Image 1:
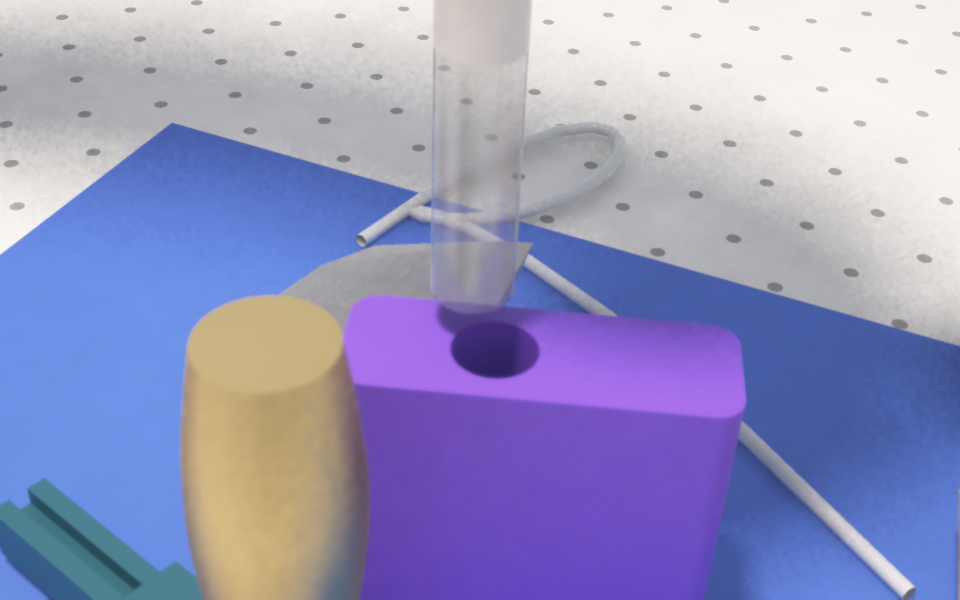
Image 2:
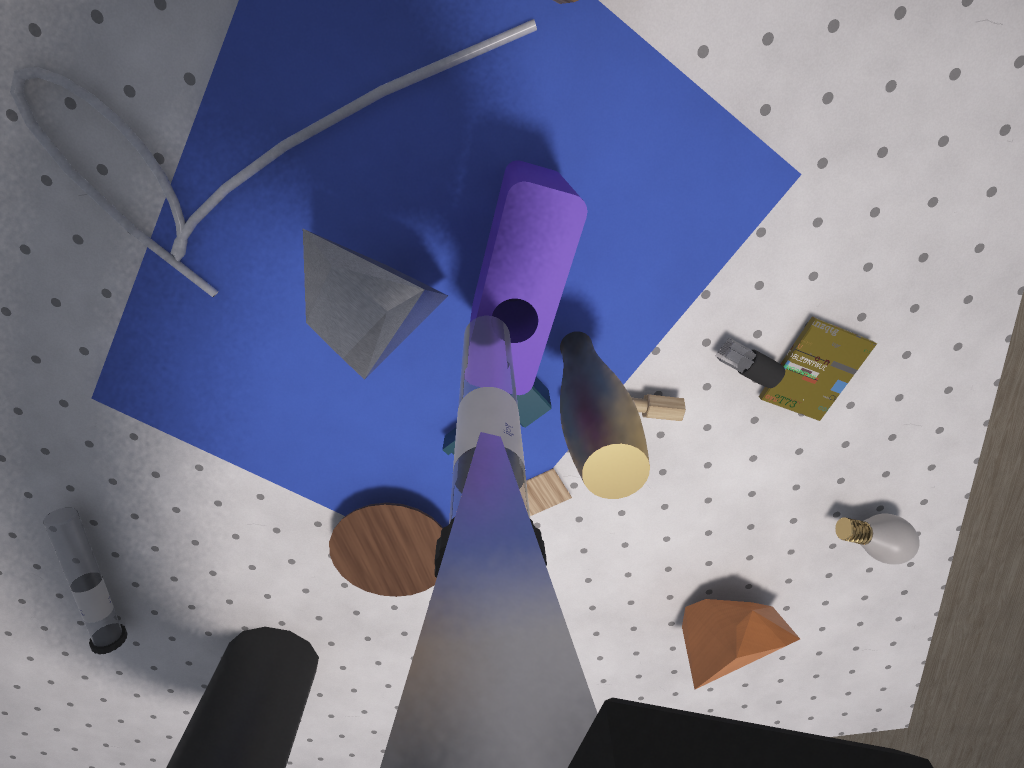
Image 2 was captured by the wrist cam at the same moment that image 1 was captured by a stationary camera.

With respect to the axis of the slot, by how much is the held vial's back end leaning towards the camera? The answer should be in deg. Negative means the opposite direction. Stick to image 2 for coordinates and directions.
-1
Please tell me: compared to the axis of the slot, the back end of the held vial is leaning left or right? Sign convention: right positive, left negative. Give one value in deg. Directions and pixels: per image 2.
2
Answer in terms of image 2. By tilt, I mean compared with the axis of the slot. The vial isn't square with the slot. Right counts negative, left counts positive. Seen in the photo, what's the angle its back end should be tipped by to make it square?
2°
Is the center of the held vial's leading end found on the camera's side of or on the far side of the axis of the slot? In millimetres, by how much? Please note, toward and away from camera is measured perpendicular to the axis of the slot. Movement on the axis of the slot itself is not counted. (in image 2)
3.0 mm to the far side
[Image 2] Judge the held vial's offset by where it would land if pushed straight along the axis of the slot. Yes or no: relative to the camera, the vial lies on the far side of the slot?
Yes
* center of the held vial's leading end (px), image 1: (472,290)
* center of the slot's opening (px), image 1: (494,349)
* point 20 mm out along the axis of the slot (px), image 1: (500,264)
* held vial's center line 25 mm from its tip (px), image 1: (476,182)
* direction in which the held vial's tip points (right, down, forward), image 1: [-0.03, 0.78, 0.63]
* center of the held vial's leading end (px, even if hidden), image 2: (486,336)
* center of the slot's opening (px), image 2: (514,321)
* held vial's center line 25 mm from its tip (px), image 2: (487,367)
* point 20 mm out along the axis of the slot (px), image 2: (516,342)
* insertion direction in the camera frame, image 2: [-0.02, -0.45, 0.89]
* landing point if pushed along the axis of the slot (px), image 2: (487,329)
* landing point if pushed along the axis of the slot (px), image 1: (471,318)
